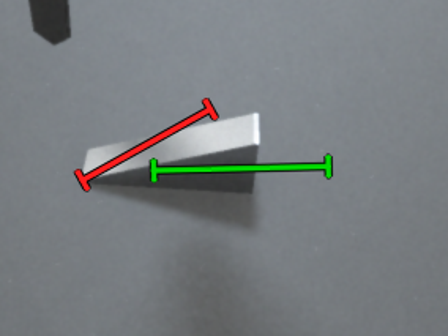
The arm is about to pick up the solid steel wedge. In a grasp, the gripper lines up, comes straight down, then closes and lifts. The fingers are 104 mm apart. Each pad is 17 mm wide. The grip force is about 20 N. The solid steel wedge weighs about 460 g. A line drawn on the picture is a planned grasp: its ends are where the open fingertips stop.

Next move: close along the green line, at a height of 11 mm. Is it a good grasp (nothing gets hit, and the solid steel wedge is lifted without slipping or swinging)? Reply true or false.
false
